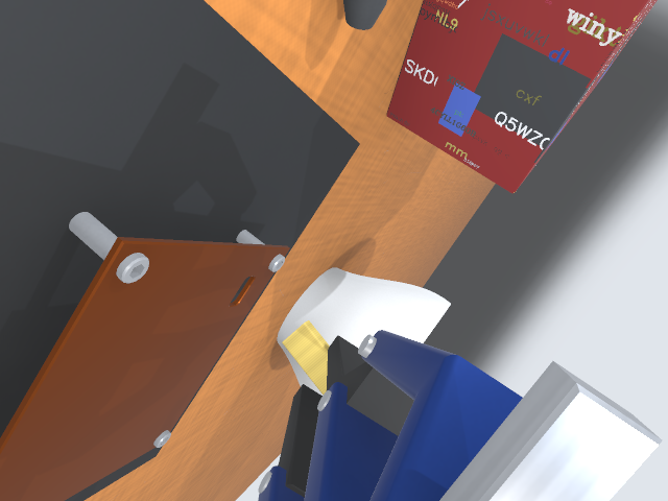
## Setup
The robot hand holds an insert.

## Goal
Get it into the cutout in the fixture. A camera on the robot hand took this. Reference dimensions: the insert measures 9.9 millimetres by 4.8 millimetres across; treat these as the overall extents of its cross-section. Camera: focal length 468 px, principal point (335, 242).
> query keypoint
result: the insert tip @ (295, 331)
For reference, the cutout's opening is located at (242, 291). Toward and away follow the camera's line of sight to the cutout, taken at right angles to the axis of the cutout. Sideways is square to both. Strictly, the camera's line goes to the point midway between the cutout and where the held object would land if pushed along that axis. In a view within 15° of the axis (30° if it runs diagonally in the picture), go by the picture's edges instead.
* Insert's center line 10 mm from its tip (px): (316, 357)
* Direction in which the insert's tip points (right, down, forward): [-0.64, -0.75, 0.17]
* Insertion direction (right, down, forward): [-0.78, -0.57, 0.26]
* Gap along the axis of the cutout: 21.5 mm
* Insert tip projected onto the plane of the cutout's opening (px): (243, 289)
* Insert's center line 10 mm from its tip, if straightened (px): (320, 352)
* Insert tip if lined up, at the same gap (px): (293, 333)
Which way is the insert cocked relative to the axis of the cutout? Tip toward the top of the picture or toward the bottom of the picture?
Up
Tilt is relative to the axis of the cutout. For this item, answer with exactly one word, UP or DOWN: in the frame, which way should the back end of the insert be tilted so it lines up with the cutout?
UP
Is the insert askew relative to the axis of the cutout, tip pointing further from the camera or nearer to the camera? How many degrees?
Nearer, 7.7°
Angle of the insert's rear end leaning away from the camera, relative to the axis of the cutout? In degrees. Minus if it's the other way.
+7.7
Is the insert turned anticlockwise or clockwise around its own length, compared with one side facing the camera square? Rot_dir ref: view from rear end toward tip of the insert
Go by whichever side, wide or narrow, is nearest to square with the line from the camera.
Anticlockwise
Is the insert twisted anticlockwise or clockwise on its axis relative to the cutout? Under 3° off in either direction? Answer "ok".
ok
